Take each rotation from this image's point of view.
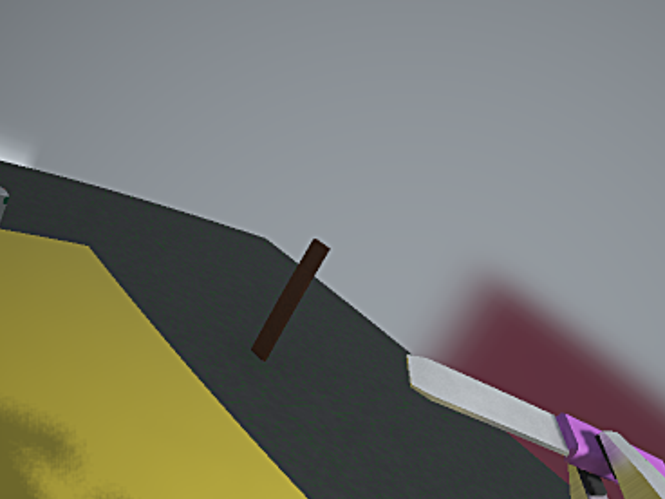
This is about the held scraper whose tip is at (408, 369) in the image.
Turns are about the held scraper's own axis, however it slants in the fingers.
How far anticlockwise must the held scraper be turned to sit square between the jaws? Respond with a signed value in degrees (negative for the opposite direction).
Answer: -10
